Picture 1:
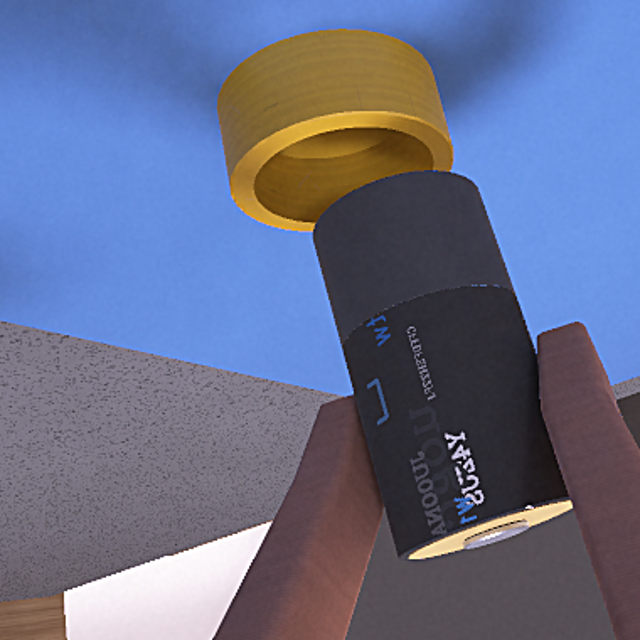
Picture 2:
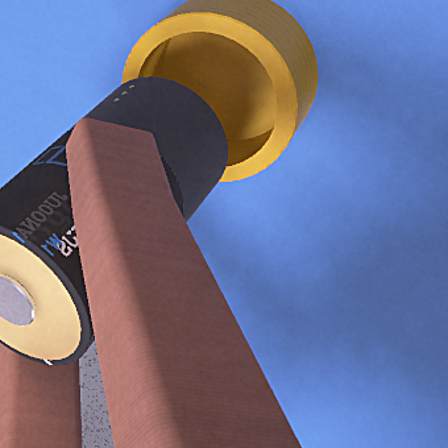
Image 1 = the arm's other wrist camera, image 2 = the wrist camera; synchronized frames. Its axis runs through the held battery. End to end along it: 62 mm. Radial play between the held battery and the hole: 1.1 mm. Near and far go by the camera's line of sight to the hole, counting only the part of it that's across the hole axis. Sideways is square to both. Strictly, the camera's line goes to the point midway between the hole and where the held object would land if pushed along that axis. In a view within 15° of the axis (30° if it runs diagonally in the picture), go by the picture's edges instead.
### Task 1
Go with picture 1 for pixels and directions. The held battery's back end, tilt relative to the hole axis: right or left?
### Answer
right
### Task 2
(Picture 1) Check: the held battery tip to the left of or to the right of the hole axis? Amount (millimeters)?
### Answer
8.1 mm right
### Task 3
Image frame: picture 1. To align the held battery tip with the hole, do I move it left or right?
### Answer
left
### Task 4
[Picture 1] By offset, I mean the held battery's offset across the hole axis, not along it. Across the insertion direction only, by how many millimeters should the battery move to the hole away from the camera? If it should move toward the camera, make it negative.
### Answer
+0.6 mm
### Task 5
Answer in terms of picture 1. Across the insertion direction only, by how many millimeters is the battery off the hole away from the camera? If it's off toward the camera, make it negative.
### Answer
-0.6 mm
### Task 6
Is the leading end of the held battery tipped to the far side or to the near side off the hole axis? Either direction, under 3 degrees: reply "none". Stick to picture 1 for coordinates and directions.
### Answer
none
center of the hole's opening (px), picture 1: (345, 179)
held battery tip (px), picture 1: (397, 217)
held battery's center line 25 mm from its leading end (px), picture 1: (434, 335)
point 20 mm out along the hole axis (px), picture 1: (365, 270)
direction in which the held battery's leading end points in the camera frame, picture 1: [-0.30, -0.89, 0.34]
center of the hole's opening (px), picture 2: (202, 103)
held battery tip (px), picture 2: (162, 140)
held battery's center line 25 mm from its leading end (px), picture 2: (109, 194)
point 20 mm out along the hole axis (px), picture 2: (168, 139)
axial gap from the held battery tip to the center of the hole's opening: 10.8 mm
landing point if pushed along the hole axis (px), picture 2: (180, 121)
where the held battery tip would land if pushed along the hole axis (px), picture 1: (386, 169)
